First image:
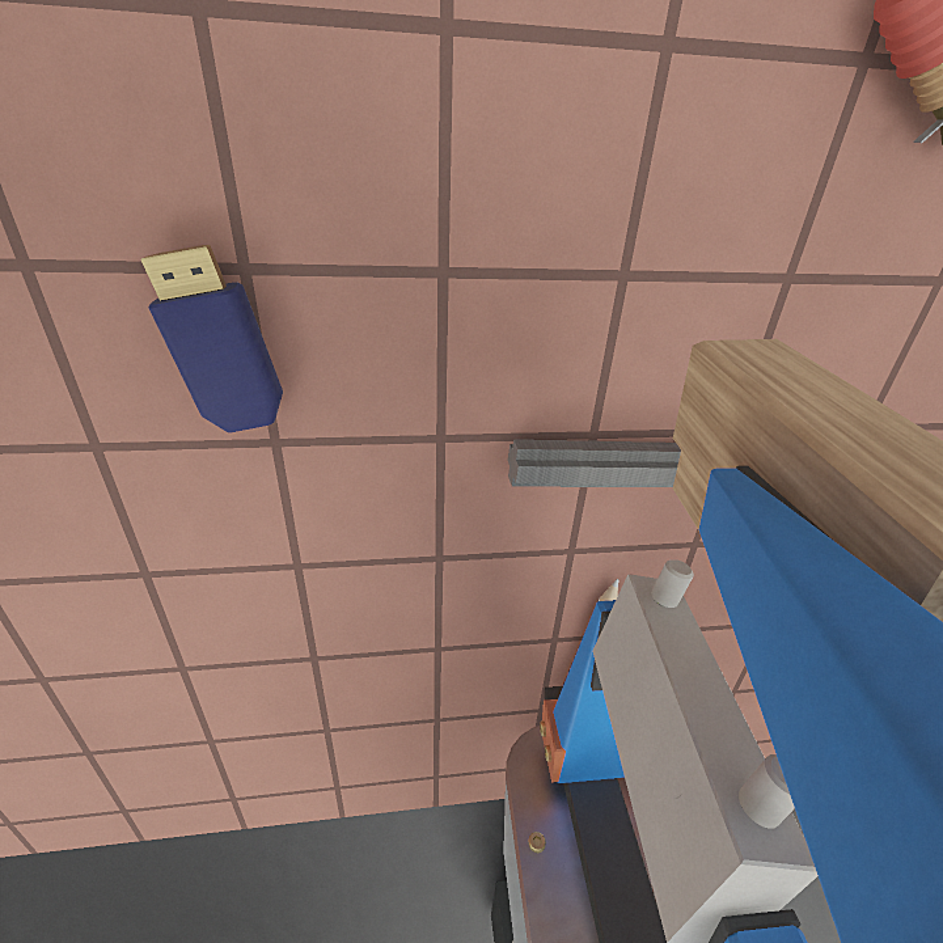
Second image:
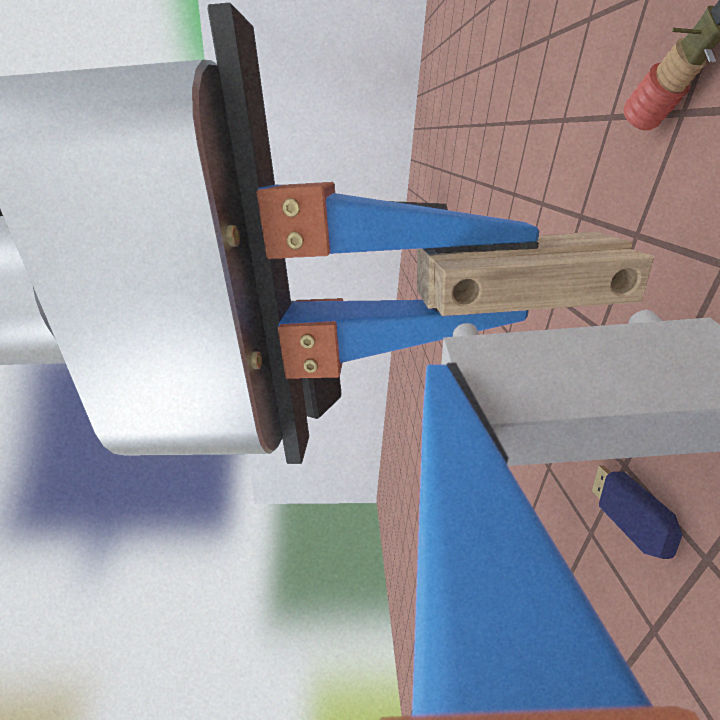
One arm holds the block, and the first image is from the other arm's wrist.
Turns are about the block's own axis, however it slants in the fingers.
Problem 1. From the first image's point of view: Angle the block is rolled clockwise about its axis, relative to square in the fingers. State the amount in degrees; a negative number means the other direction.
4

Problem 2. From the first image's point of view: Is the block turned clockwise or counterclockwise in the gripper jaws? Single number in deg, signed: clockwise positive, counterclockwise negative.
4
